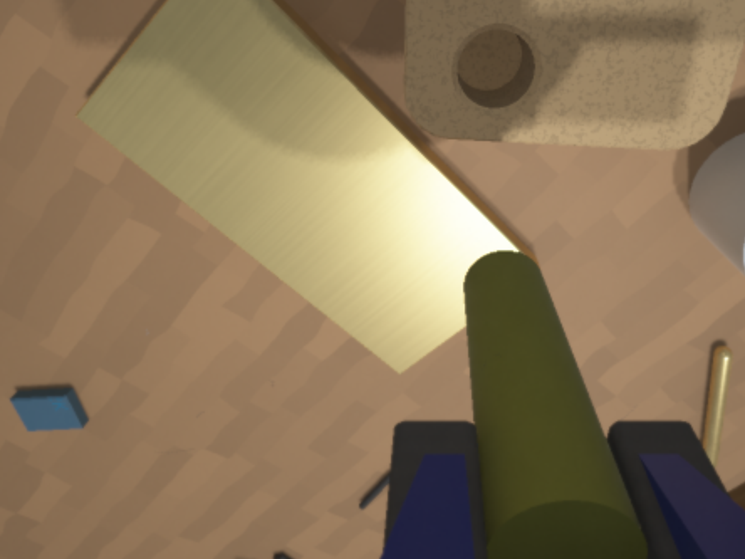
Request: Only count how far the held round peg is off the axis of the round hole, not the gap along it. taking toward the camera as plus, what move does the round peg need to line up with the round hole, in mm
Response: +36 mm

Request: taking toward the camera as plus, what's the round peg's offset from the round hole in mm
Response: -36 mm

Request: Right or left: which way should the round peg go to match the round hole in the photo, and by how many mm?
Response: Right, 11 mm

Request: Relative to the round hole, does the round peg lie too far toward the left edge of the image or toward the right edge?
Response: It lies too far toward the left edge.

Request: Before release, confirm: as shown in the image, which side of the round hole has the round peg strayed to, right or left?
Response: Left

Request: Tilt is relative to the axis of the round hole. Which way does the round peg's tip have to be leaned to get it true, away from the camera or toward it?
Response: Toward

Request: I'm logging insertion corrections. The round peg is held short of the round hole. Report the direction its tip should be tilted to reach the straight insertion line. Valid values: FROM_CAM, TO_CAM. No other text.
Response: TO_CAM
